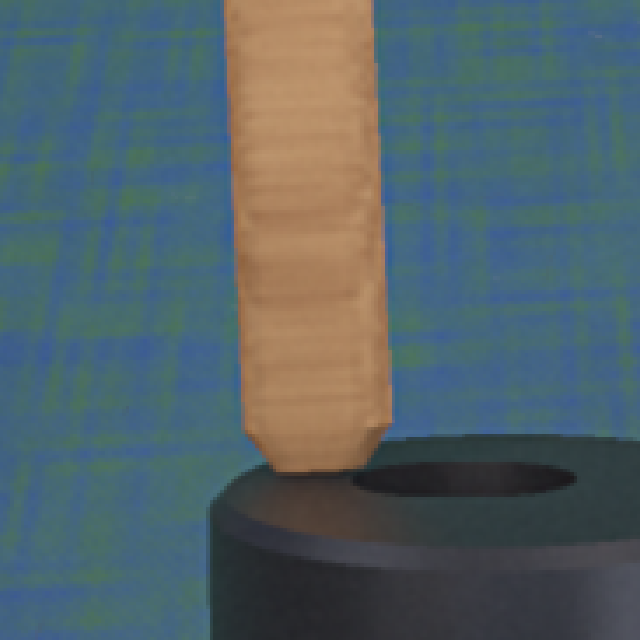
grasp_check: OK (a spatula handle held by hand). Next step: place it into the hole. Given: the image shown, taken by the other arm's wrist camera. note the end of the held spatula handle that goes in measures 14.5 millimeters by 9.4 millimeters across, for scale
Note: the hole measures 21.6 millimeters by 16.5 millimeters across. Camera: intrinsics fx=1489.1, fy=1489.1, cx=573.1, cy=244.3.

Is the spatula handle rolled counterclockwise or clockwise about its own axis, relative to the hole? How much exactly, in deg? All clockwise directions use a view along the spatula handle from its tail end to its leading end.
0.0°
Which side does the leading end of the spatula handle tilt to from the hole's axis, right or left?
right
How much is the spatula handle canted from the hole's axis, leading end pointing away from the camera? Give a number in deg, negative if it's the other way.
-4.9
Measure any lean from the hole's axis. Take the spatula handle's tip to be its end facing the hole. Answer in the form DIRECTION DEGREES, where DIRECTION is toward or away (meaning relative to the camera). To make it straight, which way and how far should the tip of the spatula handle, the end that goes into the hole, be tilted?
away 4.9
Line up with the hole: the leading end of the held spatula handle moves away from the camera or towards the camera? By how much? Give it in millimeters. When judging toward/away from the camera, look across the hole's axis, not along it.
towards, 4.4 mm
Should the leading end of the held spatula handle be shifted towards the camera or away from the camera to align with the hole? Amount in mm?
towards, 4.4 mm
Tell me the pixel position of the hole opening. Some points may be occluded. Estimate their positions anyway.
(464, 478)
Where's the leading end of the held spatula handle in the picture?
(320, 467)
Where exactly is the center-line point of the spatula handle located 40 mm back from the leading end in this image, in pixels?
(301, 60)
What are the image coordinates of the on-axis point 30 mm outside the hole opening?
(463, 164)
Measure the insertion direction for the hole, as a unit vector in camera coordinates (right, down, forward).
[0.00, 1.00, 0.05]
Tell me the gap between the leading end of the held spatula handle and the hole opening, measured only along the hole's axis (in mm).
0.5 mm
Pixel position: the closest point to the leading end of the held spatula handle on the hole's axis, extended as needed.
(464, 473)
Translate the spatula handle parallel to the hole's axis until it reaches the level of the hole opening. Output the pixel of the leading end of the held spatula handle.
(320, 472)
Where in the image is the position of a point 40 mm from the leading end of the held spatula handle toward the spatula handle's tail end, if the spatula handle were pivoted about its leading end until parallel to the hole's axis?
(317, 56)
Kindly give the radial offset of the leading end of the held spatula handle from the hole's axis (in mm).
14.5 mm
